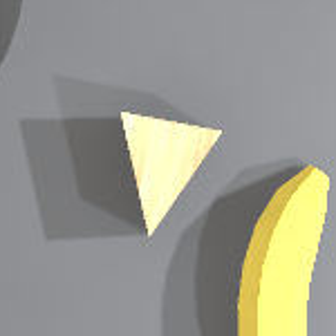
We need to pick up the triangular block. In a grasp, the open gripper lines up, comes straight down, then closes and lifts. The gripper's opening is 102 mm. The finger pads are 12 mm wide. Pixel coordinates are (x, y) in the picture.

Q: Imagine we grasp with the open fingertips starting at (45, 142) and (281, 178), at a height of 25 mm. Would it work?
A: Yes.
